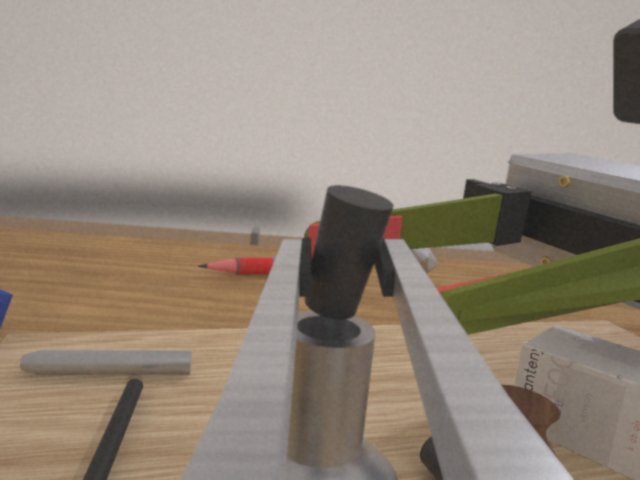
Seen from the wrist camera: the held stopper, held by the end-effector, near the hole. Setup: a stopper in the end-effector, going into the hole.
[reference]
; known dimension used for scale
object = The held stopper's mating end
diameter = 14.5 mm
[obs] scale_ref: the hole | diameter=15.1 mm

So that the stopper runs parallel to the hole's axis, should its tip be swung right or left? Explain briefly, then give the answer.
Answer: Tip at (330, 305)
20 mm back along its center line: (351, 230)
If it were straight, that would be at (338, 224)
The difference has a component of 13.5 px right
At about 4.31 px/mm, that's 13.5 / 4.31 = 3.1 mm
Its upper end leans asin(3.1 / 20) = 9° that way, so its tip points left
Answer: Right

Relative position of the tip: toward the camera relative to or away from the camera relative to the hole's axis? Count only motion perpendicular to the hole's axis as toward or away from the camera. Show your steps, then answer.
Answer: Tip at (330, 305), hole at (328, 327)
Gap along the axis ≈ 3.3 mm
Pushed straight in, it lands at (329, 318)
Its miss has a component of 9.4 px away from the camera
Scale that way ≈ 1.57 px/mm
Offset = 9.4 / 1.57 = 6.0 mm
Answer: Away

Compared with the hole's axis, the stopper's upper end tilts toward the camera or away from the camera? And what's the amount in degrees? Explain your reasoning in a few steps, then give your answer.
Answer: If it were straight, the stopper would be seen about 70° from end-on
It's seen about 63° from end-on
Its upper end leans 70 - 63 = 7° toward the camera, so its tip points away from the camera
Answer: 7 degrees toward
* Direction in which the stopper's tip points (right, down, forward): [-0.23, 0.91, 0.35]
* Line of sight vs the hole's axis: 68 degrees
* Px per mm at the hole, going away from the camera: 1.6
